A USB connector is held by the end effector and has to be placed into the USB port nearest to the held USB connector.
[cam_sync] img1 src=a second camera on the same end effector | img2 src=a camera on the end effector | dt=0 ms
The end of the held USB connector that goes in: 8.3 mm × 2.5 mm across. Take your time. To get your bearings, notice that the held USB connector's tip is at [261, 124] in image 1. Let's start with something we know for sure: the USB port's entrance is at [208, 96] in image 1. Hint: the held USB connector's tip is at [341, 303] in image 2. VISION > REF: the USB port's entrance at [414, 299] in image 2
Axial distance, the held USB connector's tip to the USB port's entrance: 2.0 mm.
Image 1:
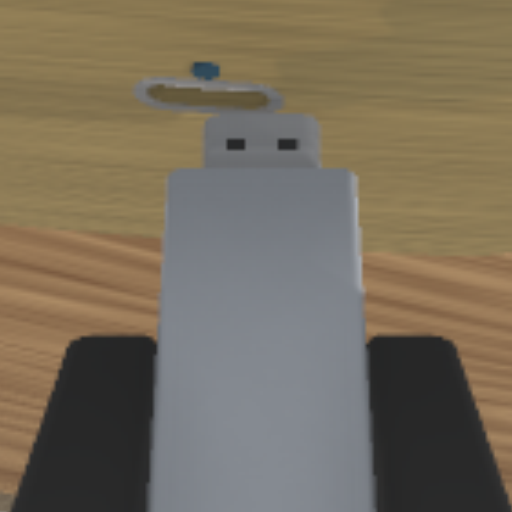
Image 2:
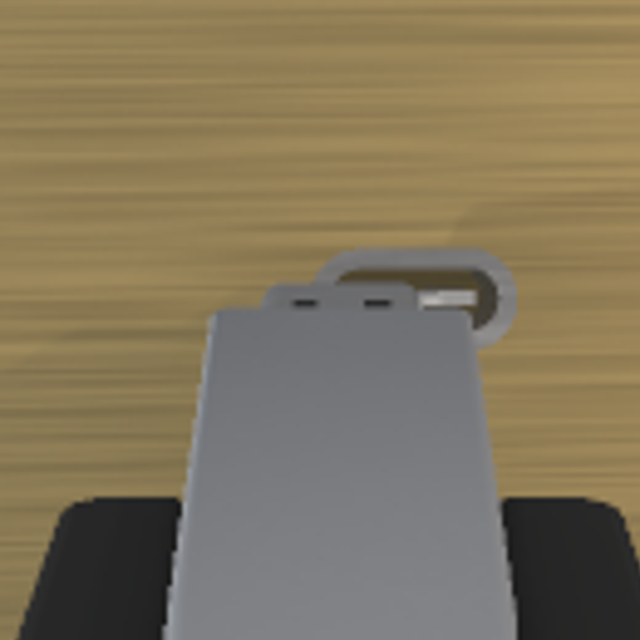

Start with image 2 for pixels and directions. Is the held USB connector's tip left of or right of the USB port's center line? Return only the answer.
Left

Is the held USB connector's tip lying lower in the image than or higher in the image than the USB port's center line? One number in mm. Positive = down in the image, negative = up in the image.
0.1

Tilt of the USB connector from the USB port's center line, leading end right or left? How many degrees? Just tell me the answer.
4° right

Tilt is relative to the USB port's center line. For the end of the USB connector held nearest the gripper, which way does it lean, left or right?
left

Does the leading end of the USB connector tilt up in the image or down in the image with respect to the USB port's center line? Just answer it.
Up

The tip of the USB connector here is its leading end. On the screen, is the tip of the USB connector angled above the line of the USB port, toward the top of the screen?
Yes
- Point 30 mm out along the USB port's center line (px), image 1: [165, 498]
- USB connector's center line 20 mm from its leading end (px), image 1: [261, 340]
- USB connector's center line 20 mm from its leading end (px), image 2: [341, 482]
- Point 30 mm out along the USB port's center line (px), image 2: [496, 319]
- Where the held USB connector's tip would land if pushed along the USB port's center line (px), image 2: [338, 302]
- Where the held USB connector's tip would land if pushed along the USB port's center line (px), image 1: [263, 99]
